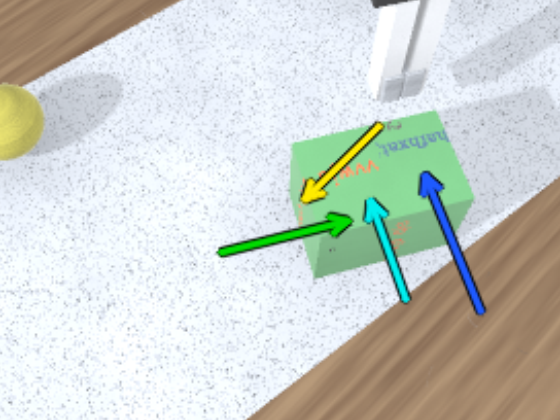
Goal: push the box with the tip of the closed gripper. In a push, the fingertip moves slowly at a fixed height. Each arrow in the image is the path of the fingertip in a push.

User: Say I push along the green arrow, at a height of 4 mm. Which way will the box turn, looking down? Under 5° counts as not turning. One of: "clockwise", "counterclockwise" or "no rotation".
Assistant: no rotation
